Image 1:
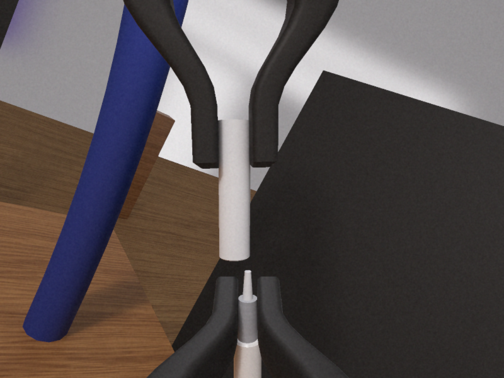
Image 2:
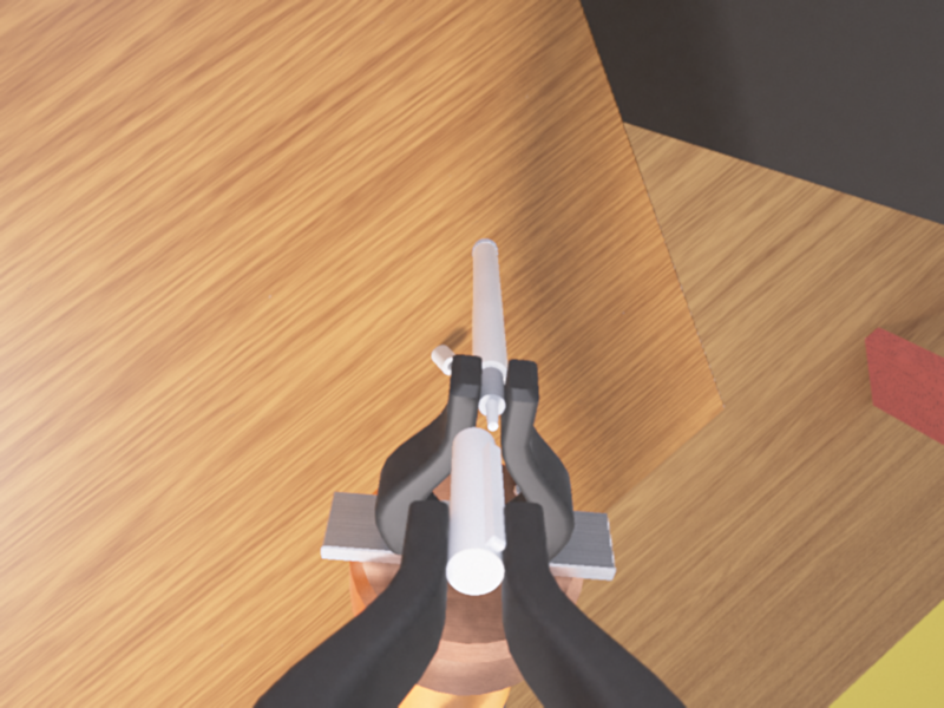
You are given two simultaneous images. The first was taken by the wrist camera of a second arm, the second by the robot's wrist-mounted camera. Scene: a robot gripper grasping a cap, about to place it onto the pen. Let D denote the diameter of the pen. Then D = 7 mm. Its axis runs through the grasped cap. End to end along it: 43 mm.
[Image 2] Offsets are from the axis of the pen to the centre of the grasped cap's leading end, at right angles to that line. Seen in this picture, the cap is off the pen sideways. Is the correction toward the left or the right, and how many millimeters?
Toward the right, 4.5 mm
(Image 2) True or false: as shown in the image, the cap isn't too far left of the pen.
False
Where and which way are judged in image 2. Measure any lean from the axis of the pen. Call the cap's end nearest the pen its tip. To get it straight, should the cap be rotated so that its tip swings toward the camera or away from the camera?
Toward the camera
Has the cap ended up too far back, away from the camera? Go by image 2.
Yes
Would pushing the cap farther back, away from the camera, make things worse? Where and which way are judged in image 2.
Yes
